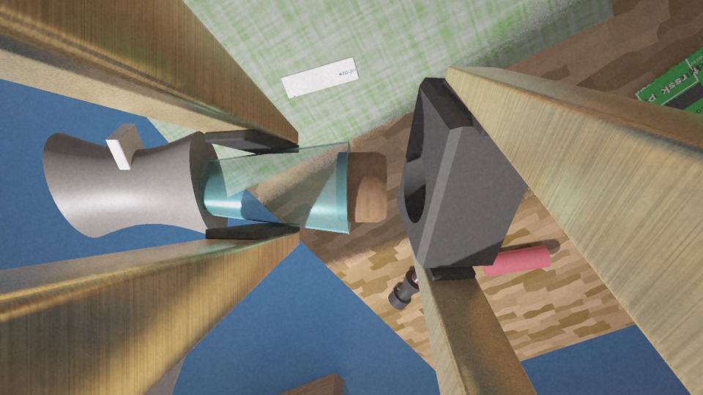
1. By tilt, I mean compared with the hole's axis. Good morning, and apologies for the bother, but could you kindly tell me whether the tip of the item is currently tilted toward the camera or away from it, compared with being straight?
Toward
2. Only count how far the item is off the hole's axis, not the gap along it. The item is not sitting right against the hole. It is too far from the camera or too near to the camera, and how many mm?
Too near to the camera, by 5.8 mm.
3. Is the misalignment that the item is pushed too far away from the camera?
No
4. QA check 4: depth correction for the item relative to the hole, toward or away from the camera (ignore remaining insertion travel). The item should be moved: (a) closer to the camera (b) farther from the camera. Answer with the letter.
b
